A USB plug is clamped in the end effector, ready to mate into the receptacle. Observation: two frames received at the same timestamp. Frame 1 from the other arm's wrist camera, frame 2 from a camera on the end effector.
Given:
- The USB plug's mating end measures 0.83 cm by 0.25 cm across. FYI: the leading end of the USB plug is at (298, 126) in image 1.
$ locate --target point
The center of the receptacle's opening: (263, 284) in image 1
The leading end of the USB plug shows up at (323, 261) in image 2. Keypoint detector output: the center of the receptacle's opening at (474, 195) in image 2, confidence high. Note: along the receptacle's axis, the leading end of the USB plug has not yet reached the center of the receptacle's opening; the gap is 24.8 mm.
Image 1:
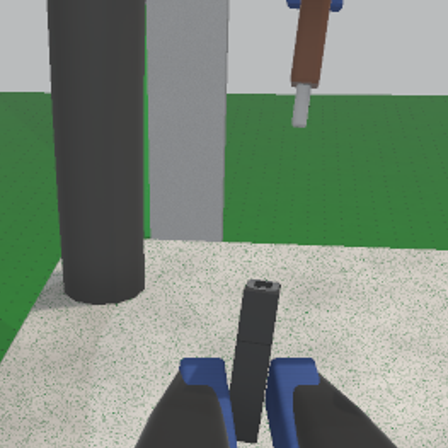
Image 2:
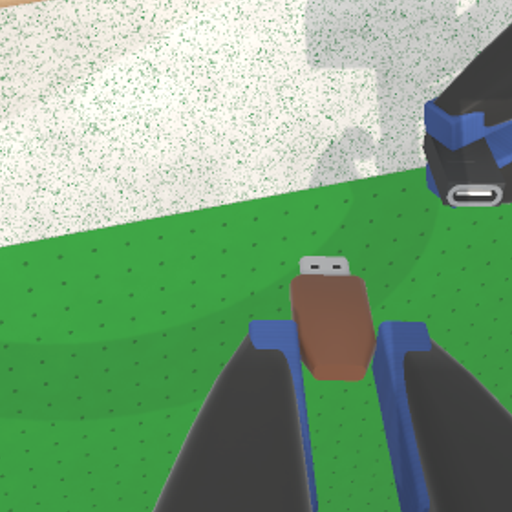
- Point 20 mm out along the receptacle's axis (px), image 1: (282, 151)
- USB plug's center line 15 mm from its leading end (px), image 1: (311, 37)
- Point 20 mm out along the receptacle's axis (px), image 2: (499, 255)
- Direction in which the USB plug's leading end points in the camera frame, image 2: [-0.02, -0.65, 0.76]
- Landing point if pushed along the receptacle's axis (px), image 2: (311, 186)
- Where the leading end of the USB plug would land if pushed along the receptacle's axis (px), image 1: (278, 263)
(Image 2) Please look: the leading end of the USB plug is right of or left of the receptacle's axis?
Left
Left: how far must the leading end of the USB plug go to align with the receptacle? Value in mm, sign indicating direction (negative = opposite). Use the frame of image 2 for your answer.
-29
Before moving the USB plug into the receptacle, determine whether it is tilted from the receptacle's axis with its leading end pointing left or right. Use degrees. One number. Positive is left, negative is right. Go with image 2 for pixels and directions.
-1
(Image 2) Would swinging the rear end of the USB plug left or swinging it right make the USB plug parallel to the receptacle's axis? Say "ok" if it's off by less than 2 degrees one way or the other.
ok
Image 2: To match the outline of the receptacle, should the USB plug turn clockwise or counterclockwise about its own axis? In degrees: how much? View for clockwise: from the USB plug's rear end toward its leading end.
0 degrees
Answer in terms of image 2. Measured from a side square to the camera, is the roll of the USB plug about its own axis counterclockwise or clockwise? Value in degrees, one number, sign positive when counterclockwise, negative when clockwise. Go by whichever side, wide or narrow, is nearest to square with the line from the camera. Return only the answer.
-12
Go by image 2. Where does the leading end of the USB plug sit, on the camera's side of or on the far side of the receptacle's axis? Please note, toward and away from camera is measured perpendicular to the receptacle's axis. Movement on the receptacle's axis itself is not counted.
Camera's side
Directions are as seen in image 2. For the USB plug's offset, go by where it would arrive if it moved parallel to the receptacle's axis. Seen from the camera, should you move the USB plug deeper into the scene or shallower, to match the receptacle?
Deeper
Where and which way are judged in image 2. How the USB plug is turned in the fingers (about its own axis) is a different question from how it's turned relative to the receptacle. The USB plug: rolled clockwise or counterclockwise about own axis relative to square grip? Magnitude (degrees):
0 degrees
